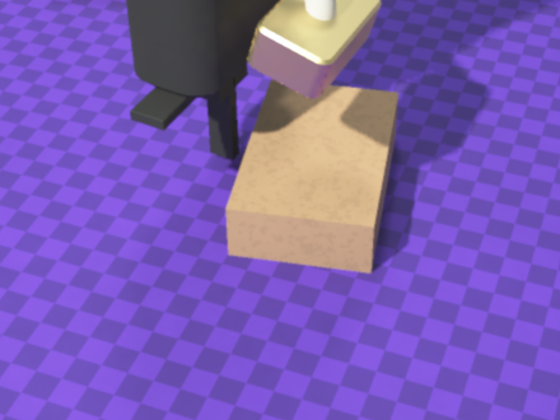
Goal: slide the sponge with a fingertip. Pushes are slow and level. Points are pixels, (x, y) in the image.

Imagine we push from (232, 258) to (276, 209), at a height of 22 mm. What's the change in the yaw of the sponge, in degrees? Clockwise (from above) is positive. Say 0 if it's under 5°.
0
